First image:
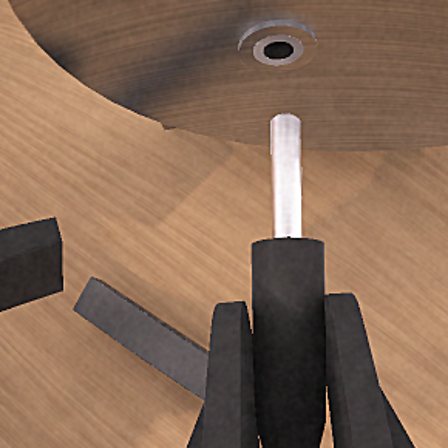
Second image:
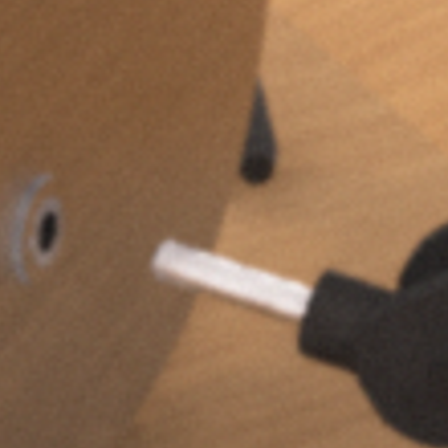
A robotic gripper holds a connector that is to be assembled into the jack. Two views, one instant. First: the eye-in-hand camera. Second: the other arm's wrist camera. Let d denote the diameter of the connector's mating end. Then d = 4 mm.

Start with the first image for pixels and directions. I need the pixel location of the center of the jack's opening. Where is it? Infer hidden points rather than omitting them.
[278, 50]
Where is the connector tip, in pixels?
[285, 118]
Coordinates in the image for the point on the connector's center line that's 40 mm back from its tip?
[290, 415]
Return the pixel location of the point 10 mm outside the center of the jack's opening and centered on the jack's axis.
[283, 101]
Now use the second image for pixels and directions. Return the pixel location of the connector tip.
[158, 258]
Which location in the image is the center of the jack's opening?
[47, 231]
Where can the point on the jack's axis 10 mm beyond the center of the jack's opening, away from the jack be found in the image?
[134, 252]
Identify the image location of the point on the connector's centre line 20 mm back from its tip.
[334, 318]
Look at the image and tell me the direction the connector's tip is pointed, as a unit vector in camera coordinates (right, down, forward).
[-0.91, -0.35, 0.20]
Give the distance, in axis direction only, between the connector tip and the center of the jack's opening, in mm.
12.8 mm
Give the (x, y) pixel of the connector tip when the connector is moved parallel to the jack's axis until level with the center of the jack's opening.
[47, 231]
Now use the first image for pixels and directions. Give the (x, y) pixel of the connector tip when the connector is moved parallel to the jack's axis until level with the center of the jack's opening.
[278, 50]
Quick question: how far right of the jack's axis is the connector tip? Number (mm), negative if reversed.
0.0
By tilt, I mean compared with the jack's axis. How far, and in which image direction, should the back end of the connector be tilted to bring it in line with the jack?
4° to the right
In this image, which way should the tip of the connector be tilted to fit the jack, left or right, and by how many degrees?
Left, 4 degrees
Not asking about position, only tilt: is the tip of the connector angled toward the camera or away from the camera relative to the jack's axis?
toward
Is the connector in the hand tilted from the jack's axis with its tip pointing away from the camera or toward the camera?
toward
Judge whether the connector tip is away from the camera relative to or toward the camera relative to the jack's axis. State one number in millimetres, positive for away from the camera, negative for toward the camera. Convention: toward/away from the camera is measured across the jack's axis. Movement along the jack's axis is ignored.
0.0
